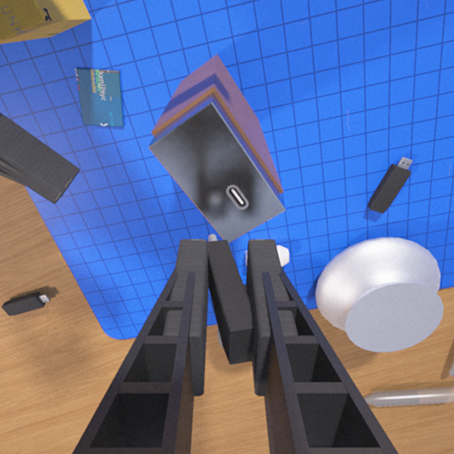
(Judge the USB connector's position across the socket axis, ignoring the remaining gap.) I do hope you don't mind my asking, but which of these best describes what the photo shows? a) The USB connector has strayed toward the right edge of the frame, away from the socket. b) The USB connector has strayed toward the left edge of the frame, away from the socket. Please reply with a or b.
b

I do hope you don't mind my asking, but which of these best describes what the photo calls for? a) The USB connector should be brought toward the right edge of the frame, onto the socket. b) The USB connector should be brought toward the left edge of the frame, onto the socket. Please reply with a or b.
a

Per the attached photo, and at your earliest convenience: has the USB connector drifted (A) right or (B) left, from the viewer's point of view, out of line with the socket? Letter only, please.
B

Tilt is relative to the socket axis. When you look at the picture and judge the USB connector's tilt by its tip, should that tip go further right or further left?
The tip should go further right.

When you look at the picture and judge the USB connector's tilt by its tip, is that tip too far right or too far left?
The tip is too far left.

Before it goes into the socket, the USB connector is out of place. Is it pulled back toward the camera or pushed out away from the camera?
Pushed out

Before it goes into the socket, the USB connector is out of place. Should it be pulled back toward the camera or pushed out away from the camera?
Pulled back

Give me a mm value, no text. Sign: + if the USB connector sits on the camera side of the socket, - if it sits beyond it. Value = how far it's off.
-11.4

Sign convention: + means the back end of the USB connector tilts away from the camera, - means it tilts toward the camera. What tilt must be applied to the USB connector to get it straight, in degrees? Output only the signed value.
-2.0

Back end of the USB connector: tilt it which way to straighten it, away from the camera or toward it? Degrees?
Toward the camera, 2.0°

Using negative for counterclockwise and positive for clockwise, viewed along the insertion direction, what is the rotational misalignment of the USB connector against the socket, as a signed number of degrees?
+34.6°
